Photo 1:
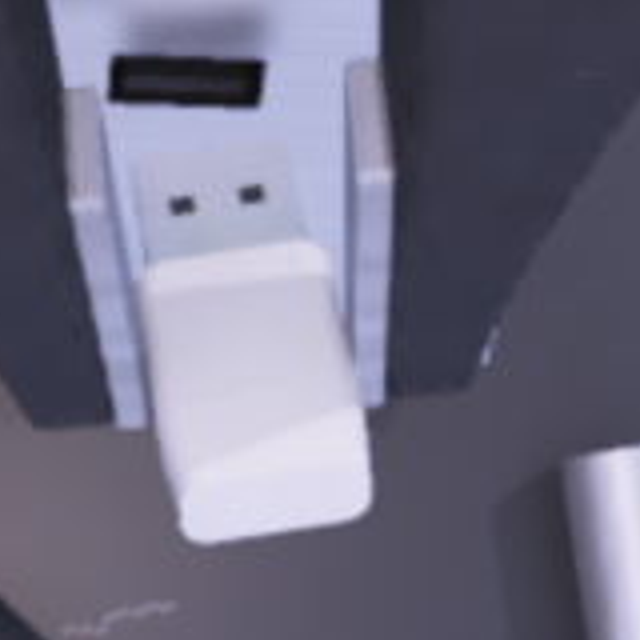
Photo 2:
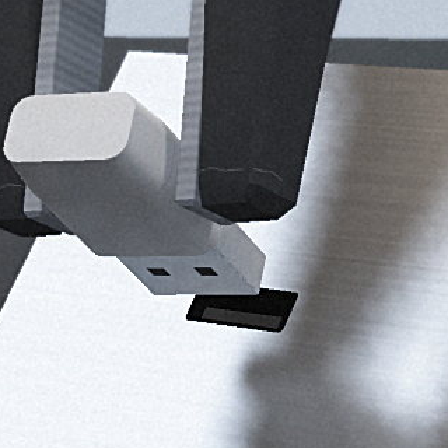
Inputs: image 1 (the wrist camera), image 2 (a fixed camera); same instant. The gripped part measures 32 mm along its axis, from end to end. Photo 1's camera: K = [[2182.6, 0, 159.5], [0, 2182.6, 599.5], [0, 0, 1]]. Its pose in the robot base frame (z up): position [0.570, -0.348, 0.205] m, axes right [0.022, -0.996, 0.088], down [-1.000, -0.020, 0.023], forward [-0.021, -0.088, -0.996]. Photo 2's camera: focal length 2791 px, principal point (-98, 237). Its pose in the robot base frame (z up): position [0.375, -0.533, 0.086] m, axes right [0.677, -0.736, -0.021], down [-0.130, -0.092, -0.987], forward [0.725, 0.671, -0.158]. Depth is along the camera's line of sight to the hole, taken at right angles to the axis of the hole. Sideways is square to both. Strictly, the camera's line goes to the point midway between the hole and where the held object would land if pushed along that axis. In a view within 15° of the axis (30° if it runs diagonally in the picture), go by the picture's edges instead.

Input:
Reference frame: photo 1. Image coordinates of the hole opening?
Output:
(186, 81)

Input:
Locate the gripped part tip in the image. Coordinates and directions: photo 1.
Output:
(208, 165)

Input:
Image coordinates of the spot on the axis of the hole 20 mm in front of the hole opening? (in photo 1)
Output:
(199, 251)

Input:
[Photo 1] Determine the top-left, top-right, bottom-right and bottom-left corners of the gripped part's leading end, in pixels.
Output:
(128, 157), (283, 133), (285, 173), (134, 198)

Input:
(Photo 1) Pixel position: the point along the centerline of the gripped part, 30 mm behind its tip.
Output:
(270, 477)

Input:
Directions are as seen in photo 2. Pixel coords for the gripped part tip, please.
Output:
(209, 275)

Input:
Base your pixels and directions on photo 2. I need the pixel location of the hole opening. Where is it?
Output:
(241, 306)

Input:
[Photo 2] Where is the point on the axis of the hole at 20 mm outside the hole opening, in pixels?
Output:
(151, 199)

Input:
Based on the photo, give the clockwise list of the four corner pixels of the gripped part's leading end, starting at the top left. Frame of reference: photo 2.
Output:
(161, 256), (267, 255), (259, 295), (152, 296)

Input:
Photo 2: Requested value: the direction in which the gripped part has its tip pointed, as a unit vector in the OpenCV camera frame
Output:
[0.49, 0.44, 0.75]

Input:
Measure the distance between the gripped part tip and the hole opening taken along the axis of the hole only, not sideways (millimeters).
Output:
8.4 mm

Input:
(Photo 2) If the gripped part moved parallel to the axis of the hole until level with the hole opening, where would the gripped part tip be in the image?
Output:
(246, 319)

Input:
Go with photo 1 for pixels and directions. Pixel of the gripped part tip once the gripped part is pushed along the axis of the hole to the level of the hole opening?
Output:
(202, 97)

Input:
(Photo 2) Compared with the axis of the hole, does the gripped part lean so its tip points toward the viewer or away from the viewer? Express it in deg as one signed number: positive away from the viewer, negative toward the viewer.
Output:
8

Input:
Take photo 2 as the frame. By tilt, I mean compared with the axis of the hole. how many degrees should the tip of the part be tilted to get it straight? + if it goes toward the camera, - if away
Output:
+8°

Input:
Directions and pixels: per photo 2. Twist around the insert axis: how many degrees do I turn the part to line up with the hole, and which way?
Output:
10°, clockwise

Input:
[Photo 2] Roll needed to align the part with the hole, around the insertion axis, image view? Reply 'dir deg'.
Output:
cw 10

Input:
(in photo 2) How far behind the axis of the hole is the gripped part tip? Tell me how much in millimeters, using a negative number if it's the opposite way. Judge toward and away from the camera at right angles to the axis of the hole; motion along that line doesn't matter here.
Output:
-2.0

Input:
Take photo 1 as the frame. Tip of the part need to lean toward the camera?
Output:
No

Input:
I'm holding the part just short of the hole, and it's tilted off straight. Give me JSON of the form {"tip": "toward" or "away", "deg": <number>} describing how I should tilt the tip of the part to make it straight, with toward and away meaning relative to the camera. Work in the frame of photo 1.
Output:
{"tip": "away", "deg": 7}
